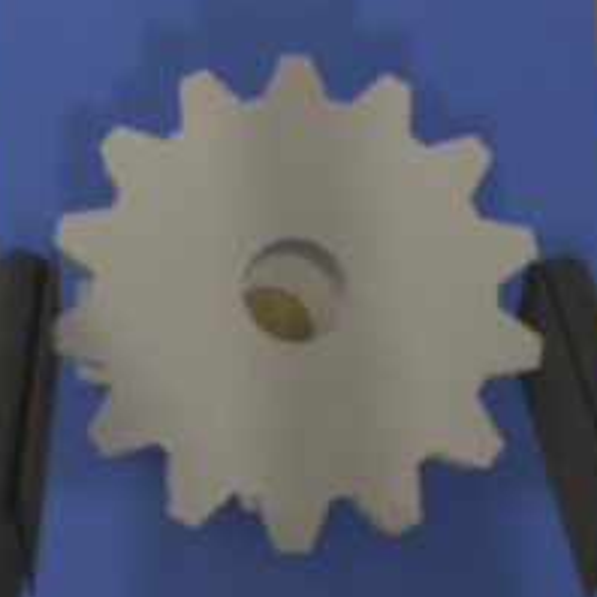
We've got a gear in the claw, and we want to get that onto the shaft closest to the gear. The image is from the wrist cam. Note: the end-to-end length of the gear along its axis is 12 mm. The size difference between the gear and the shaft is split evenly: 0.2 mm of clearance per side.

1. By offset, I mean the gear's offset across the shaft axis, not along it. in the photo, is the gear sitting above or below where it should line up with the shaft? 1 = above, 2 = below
1
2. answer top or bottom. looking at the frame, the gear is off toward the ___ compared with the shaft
top
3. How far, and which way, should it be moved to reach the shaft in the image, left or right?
1.6 mm left
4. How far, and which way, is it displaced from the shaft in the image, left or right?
1.6 mm right
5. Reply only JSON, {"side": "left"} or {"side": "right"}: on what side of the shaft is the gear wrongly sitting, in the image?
{"side": "right"}
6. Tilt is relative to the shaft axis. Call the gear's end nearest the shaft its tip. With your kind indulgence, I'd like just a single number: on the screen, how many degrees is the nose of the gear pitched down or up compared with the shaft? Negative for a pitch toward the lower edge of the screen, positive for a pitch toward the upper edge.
-7°
